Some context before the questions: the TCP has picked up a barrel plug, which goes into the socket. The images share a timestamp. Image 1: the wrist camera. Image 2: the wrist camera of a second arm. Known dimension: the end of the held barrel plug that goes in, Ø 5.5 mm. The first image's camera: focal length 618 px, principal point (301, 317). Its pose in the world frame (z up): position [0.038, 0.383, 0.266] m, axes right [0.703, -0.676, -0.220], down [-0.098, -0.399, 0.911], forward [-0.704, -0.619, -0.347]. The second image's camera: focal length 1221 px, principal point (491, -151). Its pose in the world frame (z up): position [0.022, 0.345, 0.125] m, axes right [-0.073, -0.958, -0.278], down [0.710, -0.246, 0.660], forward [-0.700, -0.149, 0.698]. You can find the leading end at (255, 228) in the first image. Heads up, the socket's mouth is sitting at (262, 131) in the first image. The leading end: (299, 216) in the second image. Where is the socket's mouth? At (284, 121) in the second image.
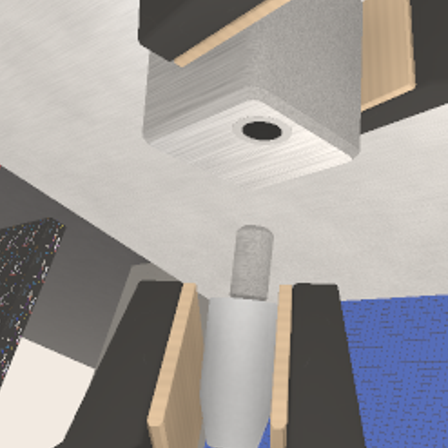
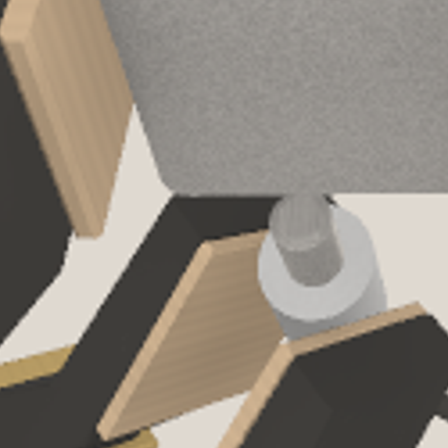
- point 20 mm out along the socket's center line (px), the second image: (307, 242)
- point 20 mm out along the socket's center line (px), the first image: (255, 259)
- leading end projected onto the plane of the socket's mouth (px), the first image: (261, 130)
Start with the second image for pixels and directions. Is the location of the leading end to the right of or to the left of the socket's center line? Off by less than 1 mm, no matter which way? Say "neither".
neither
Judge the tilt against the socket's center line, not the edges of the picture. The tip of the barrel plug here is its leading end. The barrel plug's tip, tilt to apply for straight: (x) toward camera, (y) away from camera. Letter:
y
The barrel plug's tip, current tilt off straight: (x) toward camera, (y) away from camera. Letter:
x
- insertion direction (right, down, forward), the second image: [0.02, -0.70, -0.71]
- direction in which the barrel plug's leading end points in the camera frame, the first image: [0.10, -0.99, 0.07]
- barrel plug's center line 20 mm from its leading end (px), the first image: (241, 364)
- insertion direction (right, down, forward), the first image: [0.04, -0.98, 0.17]
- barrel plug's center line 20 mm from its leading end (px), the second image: (327, 291)
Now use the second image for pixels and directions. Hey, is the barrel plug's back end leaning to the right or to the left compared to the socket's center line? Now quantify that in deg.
right, 3.9°
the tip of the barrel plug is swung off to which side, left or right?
left
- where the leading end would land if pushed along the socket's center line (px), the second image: (281, 121)
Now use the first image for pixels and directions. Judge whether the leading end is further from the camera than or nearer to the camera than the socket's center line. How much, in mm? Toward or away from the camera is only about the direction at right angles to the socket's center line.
0 mm
